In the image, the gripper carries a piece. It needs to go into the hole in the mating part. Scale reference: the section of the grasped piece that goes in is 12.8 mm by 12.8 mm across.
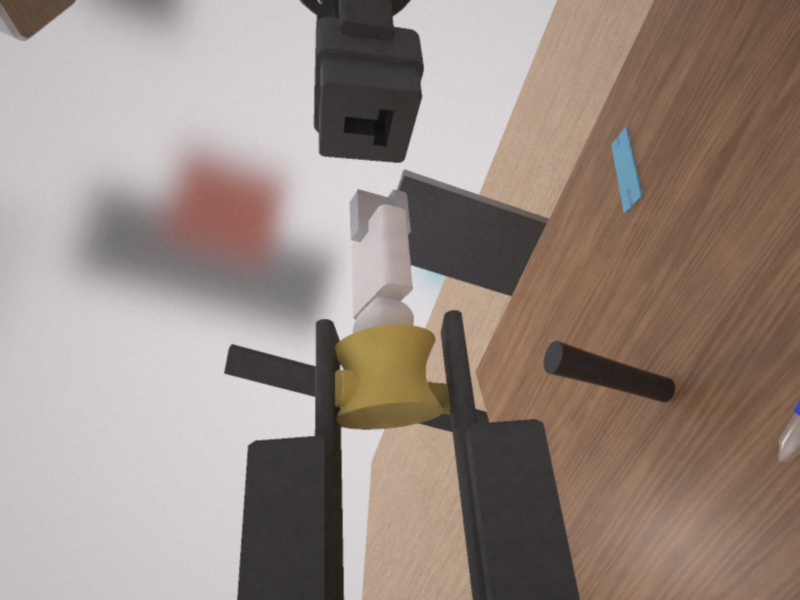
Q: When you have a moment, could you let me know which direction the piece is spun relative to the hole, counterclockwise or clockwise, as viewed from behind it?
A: Clockwise
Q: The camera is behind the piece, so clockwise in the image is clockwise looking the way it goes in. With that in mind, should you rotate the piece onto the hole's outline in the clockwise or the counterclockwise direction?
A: Rotate it in the counterclockwise direction.
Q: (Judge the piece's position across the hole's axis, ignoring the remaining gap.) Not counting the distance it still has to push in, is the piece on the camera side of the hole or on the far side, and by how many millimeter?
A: On the far side, 4 mm.
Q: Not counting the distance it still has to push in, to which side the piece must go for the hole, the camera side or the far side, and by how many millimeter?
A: To the camera side, 4 mm.
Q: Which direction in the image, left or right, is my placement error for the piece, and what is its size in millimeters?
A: Right, 1 mm
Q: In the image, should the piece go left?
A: Yes
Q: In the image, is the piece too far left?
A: No
